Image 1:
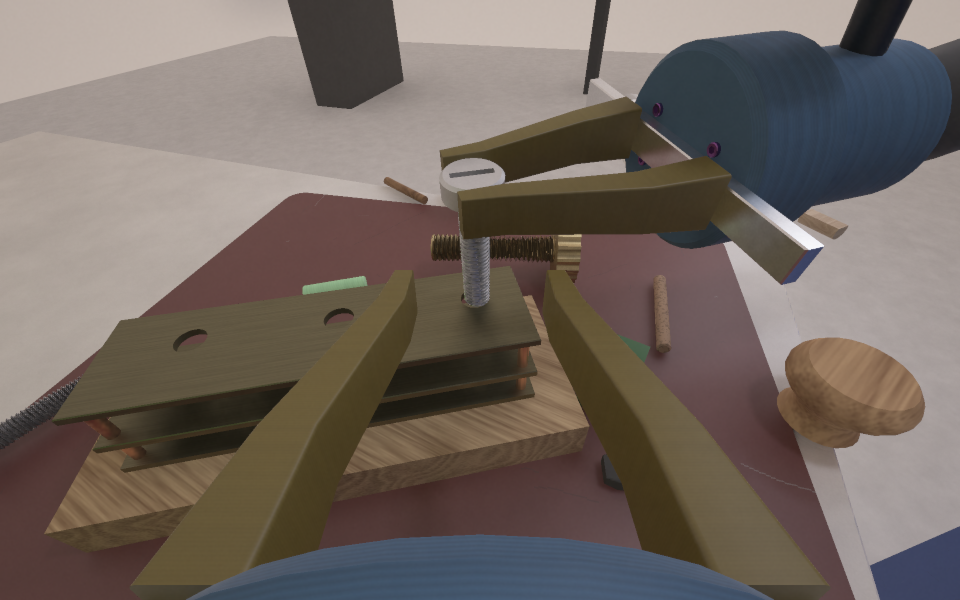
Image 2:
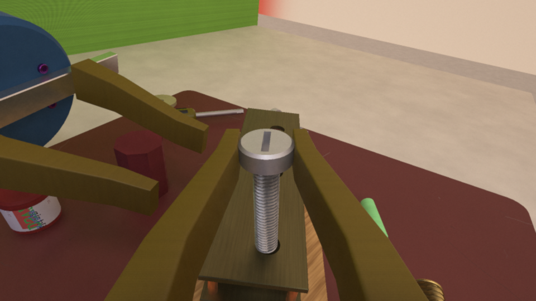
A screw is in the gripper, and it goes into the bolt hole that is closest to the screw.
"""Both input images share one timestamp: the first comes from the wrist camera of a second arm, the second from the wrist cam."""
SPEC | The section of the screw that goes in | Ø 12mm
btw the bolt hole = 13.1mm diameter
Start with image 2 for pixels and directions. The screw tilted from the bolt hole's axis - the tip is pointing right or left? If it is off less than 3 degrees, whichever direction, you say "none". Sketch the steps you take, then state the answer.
Tip at [266, 244]
50 mm back along its center line: [266, 168]
If it were straight, that would be at [277, 170]
The difference has a component of 11.3 px left
At about 2.35 px/mm, that's 11.3 / 2.35 = 4.8 mm
Its top leans asin(4.8 / 50) = 6° that way, so its tip points right
Final answer: Right

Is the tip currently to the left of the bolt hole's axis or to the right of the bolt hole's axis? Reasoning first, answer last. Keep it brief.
Tip at [266, 244], bolt hole at [267, 244]
Gap along the axis ≈ 0.7 mm
Pushed straight in, it lands at [266, 245]
Its miss has a component of 1.6 px left
Scale that way ≈ 1.9 px/mm
Offset = 1.6 / 1.9 = 0.8 mm
Final answer: Left

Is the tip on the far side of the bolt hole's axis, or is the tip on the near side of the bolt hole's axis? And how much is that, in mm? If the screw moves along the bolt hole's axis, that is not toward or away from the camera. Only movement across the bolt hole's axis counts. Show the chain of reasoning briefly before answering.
Image 2: tip at [266, 244], bolt hole at [267, 244]
Image 1: tip at [477, 297], bolt hole at [474, 298]
Let g be the gap along the axis, d the offset away from image 2's camera, and s the offset to the right in image 2
s ≈ -0.9 mm
In image 2 it looks -0.3 mm out along the axis: 0.61 g + 0.79 d = -0.3
In image 1 it looks 0.0 mm out along the axis: 0.74 g - 0.07 d + 0.67 s = 0.0
Solving: g = 0.7 mm, d = -0.9 mm
Final answer: Near side, 0.9 mm

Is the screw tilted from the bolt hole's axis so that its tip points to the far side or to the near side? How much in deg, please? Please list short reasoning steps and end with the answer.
If it were straight, the screw would be seen about 37° from end-on
It's seen about 38° from end-on
Its top leans 38 - 37 = 1° to the far side, so its tip points to the near side
Final answer: Near side, 1 degree
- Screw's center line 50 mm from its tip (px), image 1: [473, 206]
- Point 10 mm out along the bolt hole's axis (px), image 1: [474, 281]
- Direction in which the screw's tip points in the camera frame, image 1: [0.02, 0.67, 0.74]
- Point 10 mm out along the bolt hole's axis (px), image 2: [269, 231]
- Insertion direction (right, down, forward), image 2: [-0.09, 0.82, 0.56]
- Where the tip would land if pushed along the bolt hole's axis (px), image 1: [477, 299]

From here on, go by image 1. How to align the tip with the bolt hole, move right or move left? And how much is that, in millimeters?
Left, 1.0 mm

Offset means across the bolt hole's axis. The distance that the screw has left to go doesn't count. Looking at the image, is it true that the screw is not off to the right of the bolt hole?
No
